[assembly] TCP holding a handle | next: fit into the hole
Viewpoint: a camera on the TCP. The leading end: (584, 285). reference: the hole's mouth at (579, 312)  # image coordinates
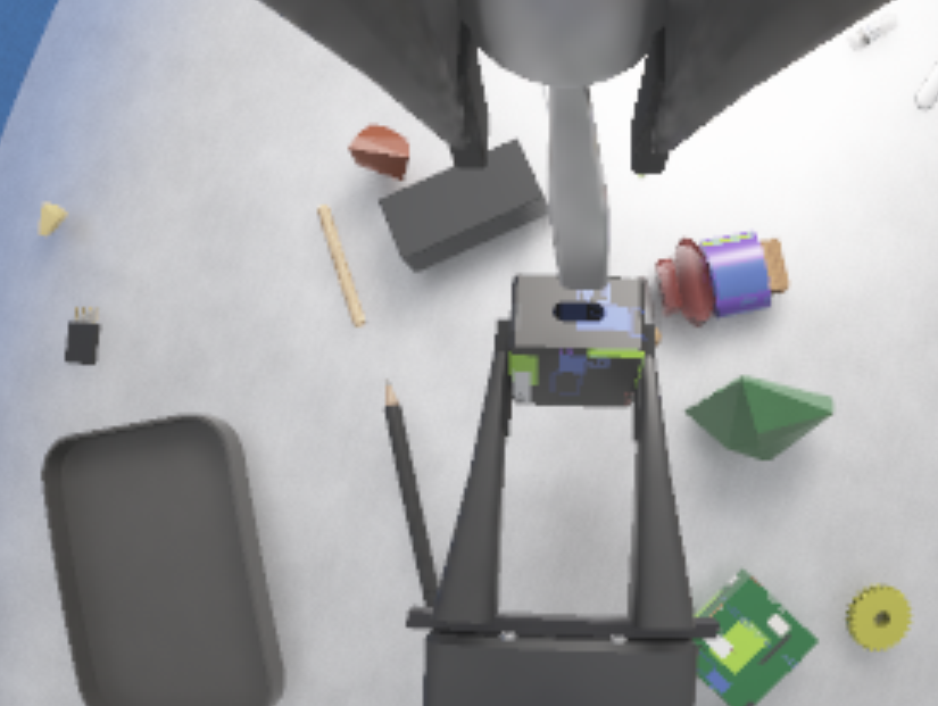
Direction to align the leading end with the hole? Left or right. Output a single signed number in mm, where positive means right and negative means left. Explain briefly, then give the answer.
Leading end at (584, 285), hole at (579, 312)
Gap along the axis ≈ 19.5 mm
Pushed straight in, it lands at (581, 316)
Its miss has a component of 2.4 px right
Scale that way ≈ 3.42 px/mm
Offset = 2.4 / 3.42 = 0.7 mm
Final answer: -0.7
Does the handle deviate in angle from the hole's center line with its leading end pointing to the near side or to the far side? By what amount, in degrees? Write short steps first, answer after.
Leading end at (584, 285)
50 mm back along its center line: (579, 223)
If it were straight, that would be at (593, 179)
The difference has a component of 41.8 px to the near side
At about 3.78 px/mm, that's 41.8 / 3.78 = 11.1 mm
Its back end leans asin(11.1 / 50) = 13° that way, so its leading end points to the far side
Final answer: 13 deg to the far side
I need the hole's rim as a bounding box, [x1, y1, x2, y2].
[553, 301, 605, 322]
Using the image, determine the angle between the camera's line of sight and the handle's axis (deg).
16
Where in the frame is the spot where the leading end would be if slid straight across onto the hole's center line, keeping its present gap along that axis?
(582, 280)
